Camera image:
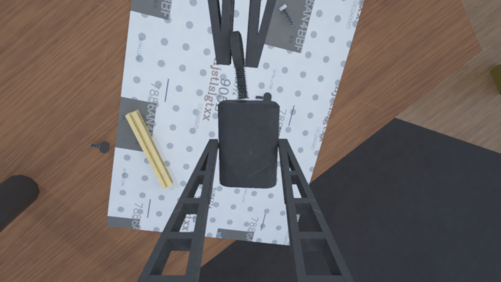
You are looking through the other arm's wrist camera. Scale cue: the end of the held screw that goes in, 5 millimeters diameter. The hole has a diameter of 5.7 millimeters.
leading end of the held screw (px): x=243, y=99
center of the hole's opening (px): x=241, y=101
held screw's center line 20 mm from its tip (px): x=237, y=44
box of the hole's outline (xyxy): [236, 100, 246, 102]
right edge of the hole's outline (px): x=246, y=101
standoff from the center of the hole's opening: 9.4 mm
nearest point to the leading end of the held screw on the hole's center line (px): x=241, y=84
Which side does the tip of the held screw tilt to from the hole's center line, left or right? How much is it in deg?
right, 7°
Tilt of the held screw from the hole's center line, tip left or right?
right
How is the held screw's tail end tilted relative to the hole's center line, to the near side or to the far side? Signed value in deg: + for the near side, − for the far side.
-6
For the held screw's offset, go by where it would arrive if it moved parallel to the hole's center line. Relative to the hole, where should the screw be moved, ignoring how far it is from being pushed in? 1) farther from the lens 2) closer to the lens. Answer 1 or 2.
1
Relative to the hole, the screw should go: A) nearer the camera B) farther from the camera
B
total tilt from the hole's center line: 9°
